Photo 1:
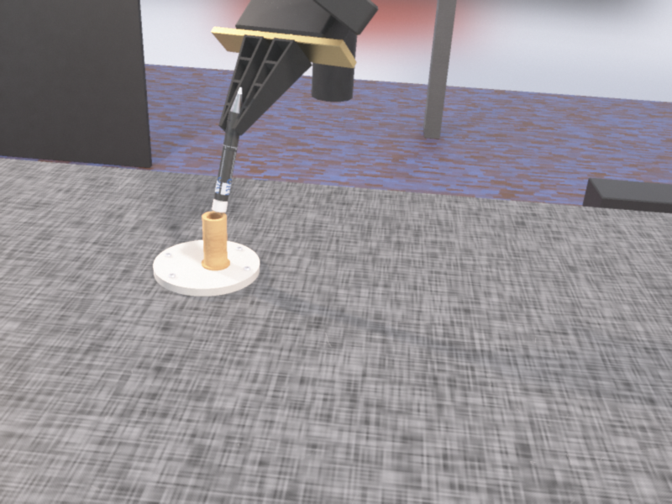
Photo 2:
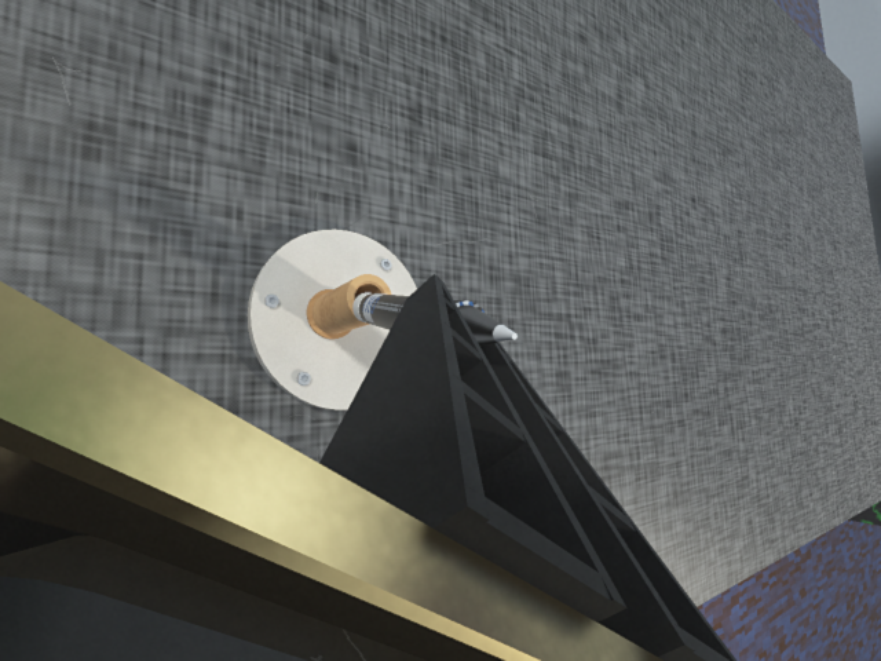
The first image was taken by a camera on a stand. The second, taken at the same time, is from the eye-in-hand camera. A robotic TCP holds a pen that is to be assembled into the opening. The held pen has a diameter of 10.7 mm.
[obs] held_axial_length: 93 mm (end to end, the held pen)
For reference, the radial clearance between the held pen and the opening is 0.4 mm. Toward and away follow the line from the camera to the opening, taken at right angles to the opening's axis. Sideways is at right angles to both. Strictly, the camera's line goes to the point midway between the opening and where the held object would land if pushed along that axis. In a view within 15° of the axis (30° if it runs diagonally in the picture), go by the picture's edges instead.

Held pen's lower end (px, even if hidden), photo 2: (366, 307)
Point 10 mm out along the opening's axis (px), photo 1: (213, 203)
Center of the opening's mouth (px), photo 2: (370, 298)
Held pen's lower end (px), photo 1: (218, 211)
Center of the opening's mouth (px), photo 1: (214, 216)

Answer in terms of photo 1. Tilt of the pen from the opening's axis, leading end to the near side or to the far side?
Near side

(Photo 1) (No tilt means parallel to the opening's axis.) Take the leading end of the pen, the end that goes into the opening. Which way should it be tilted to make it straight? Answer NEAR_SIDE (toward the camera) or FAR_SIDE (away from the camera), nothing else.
FAR_SIDE
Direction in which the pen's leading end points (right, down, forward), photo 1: [-0.21, 0.94, 0.25]
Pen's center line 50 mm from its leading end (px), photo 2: (419, 317)
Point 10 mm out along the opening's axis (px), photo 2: (382, 293)

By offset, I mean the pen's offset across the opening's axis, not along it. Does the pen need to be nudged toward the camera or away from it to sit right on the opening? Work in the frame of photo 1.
Toward it

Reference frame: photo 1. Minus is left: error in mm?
3.4 mm

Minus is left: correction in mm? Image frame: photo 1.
-3.4 mm
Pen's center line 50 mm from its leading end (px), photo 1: (230, 146)
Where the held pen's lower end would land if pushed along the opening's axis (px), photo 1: (218, 214)
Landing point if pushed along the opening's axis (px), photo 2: (364, 308)
